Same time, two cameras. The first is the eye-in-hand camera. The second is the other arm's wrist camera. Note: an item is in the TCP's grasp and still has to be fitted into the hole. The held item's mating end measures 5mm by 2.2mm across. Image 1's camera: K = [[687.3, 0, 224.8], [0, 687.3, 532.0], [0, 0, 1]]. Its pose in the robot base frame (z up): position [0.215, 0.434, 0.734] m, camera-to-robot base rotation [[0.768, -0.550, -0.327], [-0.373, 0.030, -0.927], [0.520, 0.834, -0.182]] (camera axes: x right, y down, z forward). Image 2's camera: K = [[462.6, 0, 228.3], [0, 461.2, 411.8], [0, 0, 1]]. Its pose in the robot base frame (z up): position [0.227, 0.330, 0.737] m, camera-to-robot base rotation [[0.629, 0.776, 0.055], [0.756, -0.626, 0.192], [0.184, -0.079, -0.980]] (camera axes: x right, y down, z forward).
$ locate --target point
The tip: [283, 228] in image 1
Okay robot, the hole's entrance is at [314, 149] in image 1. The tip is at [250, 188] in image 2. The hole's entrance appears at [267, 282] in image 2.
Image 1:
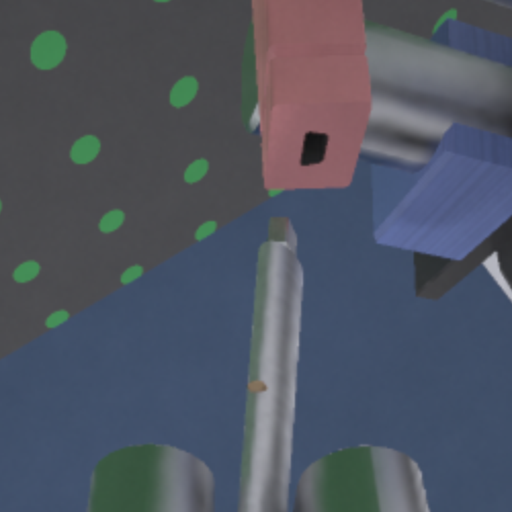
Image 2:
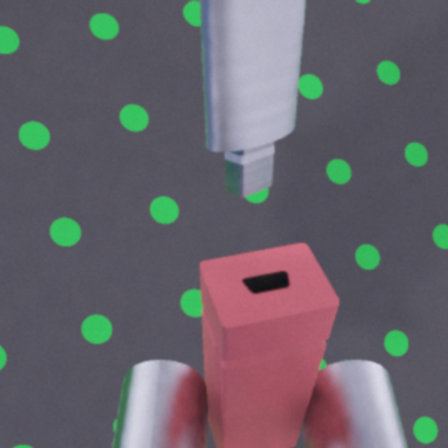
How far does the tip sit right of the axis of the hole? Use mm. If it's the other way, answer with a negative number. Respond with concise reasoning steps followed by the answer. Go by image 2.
Tip at [250, 188], hole at [267, 282]
Gap along the axis ≈ 9.4 mm
Pushed straight in, it lands at [246, 261]
Its miss has a component of 23.1 px left
Scale that way ≈ 8.51 px/mm
Offset = 23.1 / 8.51 = 2.7 mm
Final answer: -2.7
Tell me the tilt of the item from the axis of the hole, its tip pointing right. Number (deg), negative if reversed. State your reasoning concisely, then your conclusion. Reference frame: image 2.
Tip at [250, 188]
10 mm back along its center line: [253, 70]
If it were straight, that would be at [257, 76]
The difference has a component of 5.1 px left
At about 11.79 px/mm, that's 5.1 / 11.79 = 0.4 mm
Its rear end leans asin(0.4 / 10) = 2° that way, so its tip points right
Final answer: 2
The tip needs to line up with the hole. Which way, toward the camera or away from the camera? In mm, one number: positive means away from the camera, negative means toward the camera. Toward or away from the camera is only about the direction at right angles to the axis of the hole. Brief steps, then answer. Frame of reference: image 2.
Image 2: tip at [250, 188], hole at [267, 282]
Image 1: tip at [283, 228], hole at [314, 149]
Let g be the gap along the axis, d the offset away from image 2's camera, and s the offset to the right in image 2
s ≈ -2.7 mm
In image 2 it looks 9.1 mm out along the axis: 0.74 g + 0.67 d + 0.02 s = 9.1
In image 1 it looks 7.6 mm out along the axis: 0.78 g - 0.34 d - 0.52 s = 7.6
Solving: g = 9.4 mm, d = 3.3 mm
Final answer: -3.3
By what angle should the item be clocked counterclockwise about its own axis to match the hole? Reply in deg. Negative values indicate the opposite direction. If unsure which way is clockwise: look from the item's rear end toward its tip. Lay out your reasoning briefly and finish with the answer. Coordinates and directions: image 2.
Across its tip, its midline runs from [231, 195] to [269, 181]
Matched to the hole, that would run from [227, 191] to [273, 184]
So it's rolled about 21° counterclockwise
Final answer: -21
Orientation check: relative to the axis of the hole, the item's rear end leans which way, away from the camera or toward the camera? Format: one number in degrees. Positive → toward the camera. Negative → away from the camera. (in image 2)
-7
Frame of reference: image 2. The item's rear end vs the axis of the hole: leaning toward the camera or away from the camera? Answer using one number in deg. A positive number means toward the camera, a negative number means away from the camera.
-7
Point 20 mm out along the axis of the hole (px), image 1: [327, 305]
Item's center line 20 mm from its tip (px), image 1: [272, 388]
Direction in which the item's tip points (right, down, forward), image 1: [0.08, -0.98, 0.19]
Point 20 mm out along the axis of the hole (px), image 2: [290, 89]
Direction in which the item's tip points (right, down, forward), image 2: [0.01, 0.63, 0.78]
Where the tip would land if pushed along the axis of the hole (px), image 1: [278, 158]
